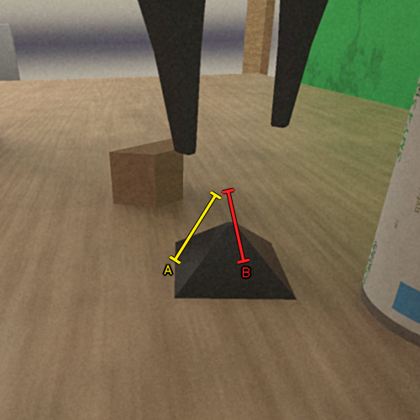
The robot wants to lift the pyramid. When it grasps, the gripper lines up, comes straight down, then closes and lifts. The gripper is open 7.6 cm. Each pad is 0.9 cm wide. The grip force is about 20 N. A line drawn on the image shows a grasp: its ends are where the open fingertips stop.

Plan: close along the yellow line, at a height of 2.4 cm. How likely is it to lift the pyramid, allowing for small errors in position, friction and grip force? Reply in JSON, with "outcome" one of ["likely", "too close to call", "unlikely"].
{"outcome": "unlikely"}
